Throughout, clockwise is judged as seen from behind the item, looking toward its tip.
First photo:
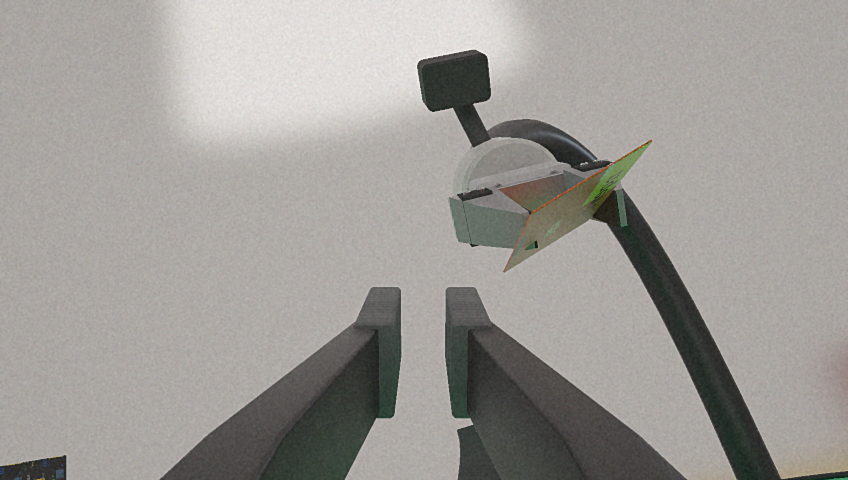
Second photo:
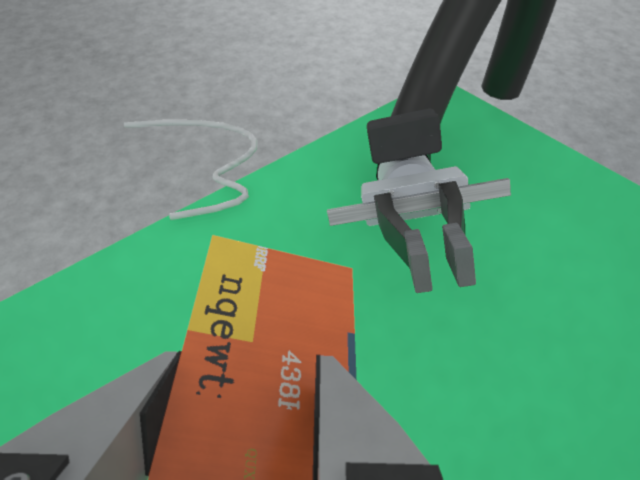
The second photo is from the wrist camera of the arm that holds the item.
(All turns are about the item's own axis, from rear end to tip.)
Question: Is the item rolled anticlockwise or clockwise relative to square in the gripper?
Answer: clockwise

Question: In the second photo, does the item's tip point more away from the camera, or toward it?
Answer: away
